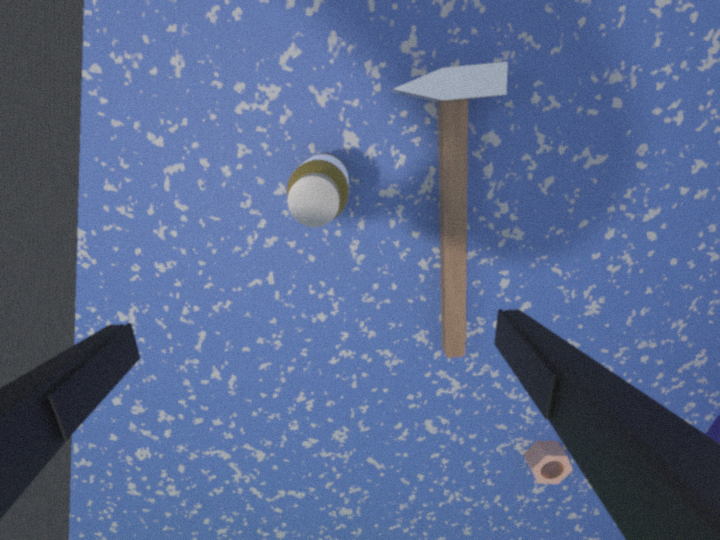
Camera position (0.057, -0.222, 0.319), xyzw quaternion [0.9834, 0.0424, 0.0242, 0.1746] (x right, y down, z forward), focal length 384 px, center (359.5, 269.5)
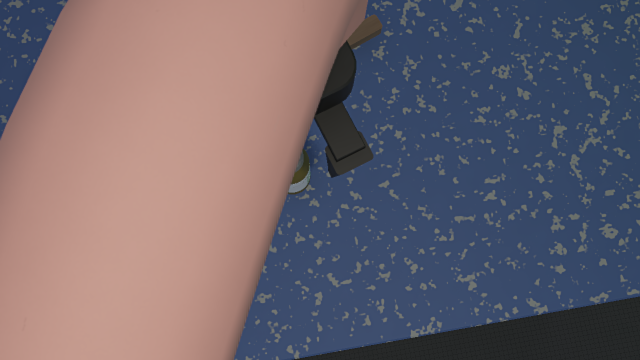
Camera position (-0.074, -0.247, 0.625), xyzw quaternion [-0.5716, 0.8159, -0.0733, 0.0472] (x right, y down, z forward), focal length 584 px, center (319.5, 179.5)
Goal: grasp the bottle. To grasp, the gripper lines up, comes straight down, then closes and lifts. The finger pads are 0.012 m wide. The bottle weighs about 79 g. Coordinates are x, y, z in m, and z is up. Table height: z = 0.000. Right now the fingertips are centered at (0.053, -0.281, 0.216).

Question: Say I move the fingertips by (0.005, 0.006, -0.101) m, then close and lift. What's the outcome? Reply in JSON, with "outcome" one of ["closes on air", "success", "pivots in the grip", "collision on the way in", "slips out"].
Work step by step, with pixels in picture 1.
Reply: Open fingertips: (239, 235) and (439, 229)
Their height above the table: 0.115 m
Way in: clear.
Between the pads: nothing. They close 0.006 m short of it.
Answer: {"outcome": "closes on air"}

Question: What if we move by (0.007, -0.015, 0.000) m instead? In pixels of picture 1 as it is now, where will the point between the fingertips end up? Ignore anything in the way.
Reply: (335, 377)

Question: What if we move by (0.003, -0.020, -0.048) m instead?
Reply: (330, 320)

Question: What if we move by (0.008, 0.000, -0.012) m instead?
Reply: (344, 317)

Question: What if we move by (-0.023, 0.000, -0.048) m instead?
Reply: (270, 272)

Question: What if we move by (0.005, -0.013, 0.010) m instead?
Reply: (331, 391)

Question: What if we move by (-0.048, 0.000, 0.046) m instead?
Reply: (38, 441)

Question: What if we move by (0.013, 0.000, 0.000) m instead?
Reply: (360, 336)
